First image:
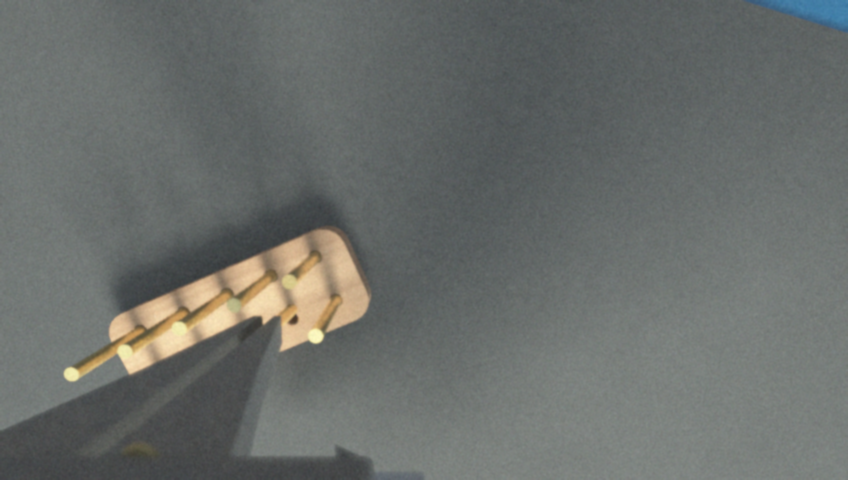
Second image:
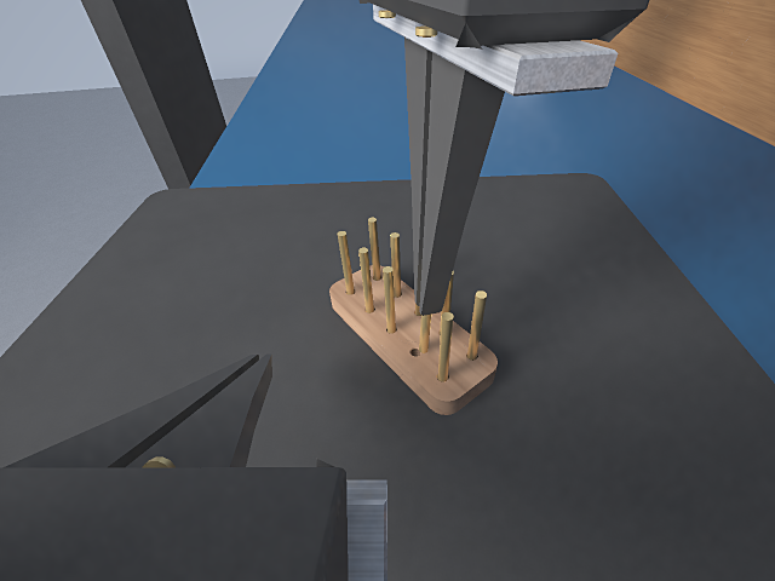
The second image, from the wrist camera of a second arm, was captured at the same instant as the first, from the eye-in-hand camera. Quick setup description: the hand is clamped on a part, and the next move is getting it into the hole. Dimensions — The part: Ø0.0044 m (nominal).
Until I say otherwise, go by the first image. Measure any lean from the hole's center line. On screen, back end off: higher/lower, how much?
Higher, 3.0°
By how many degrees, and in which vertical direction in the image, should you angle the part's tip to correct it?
3.0° up
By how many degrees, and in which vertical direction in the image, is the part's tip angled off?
3.0° down
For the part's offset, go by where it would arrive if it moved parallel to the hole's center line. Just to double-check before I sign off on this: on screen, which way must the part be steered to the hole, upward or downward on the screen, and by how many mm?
Downward, 3.8 mm
